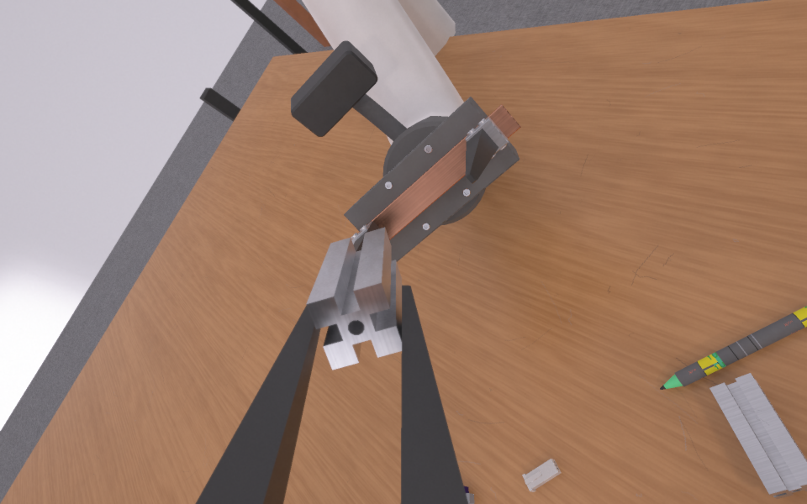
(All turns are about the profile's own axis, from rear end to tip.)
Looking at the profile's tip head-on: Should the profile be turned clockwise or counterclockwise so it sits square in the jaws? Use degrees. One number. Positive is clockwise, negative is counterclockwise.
-17
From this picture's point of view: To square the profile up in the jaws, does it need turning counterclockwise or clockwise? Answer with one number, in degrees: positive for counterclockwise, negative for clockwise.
-17
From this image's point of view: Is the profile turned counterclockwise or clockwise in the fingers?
counterclockwise
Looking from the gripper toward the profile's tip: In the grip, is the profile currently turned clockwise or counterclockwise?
counterclockwise
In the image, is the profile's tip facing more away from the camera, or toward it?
away
